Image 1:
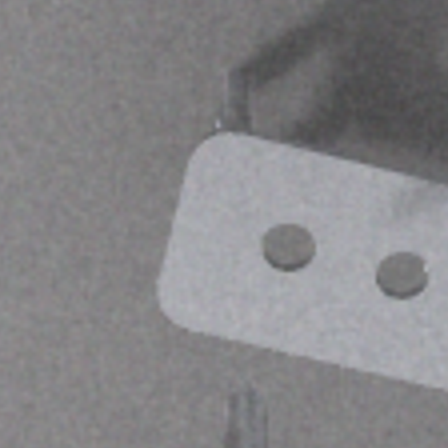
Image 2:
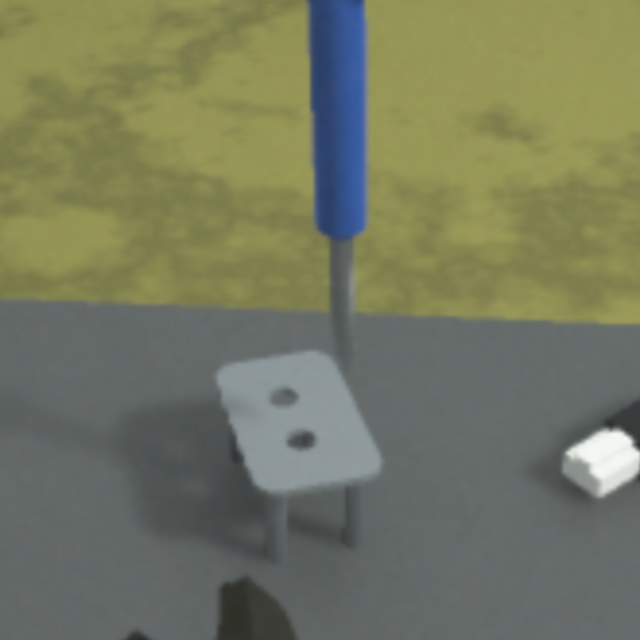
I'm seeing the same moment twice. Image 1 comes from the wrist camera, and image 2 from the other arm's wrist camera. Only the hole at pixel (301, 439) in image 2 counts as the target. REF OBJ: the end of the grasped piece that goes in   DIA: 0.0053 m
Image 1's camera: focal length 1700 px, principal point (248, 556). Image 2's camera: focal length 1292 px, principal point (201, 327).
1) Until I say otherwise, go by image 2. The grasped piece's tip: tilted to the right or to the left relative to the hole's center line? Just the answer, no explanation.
Right

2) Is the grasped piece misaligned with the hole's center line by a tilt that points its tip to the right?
Yes

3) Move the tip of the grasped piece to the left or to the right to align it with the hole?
Left

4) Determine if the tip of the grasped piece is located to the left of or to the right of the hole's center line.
Right
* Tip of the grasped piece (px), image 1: (246, 376)
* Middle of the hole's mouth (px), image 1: (288, 247)
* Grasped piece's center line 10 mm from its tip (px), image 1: (245, 419)
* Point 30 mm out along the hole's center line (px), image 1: (284, 372)
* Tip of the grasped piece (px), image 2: (344, 378)
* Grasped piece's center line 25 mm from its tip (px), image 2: (342, 285)
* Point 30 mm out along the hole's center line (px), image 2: (301, 336)
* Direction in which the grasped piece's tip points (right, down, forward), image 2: [0.08, 0.81, 0.58]
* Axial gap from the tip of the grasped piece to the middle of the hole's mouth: 18.6 mm
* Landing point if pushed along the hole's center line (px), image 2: (342, 440)
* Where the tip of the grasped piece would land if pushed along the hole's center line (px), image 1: (251, 300)
